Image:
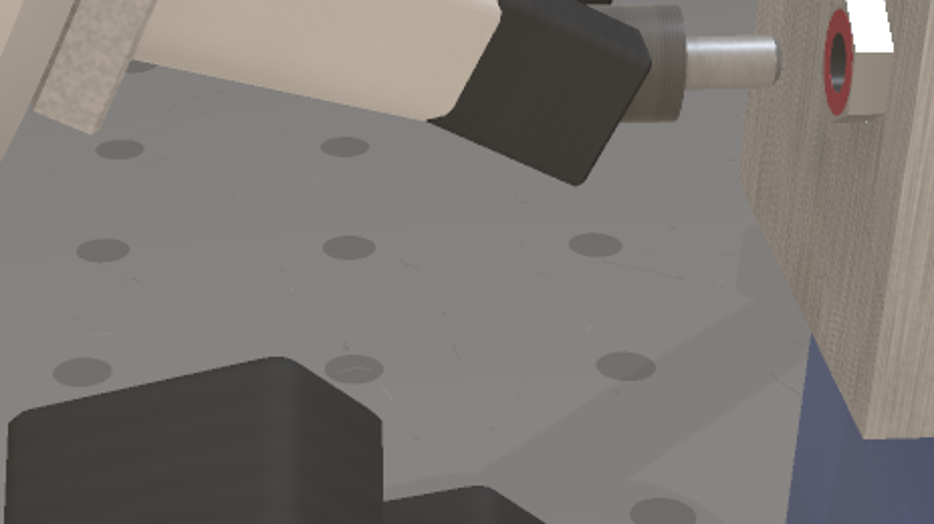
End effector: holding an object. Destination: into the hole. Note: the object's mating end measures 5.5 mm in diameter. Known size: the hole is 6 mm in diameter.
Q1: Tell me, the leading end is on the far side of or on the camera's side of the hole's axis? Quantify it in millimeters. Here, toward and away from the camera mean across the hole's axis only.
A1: Far side, 12.4 mm
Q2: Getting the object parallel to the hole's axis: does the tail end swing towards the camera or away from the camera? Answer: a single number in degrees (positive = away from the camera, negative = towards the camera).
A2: 0
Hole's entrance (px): (838,62)
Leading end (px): (777,61)
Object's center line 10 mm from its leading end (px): (684,63)
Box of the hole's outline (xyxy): [830, 31, 846, 92]
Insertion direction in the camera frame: [1.00, -0.03, 0.03]
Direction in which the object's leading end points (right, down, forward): [1.00, -0.02, 0.02]
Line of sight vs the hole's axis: 75 degrees
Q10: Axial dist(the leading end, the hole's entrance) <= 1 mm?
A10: No
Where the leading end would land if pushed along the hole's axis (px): (806,60)
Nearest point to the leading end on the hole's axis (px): (807,63)
